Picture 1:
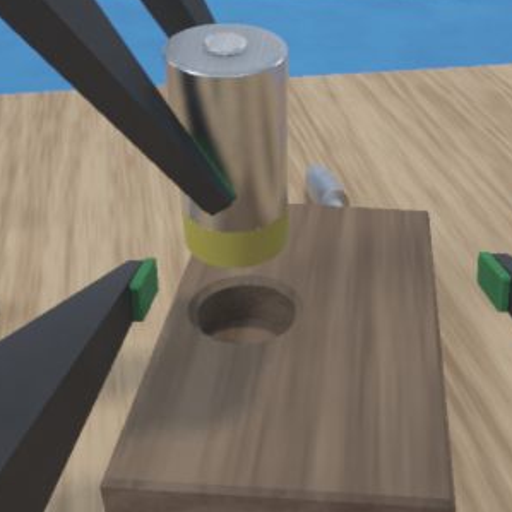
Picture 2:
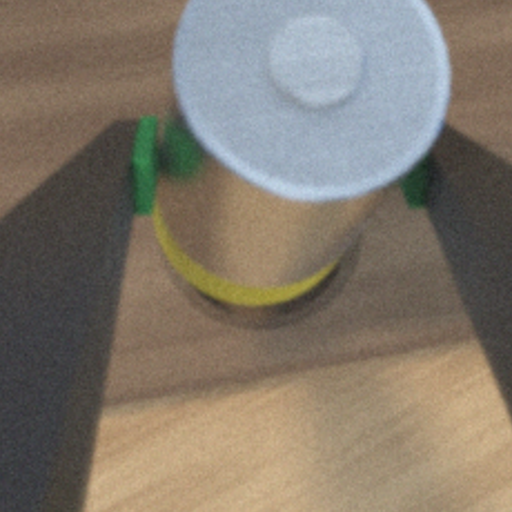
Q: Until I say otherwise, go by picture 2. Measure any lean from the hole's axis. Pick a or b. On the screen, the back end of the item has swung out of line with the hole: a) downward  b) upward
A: b

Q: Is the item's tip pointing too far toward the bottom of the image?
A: Yes

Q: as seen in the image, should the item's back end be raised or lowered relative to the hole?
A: it should be lowered.

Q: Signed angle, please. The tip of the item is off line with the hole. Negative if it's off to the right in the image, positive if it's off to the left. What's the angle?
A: 6°

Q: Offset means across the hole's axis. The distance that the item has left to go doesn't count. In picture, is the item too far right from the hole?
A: No

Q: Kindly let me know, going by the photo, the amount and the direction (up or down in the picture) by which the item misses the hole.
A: Down, 2.1 mm
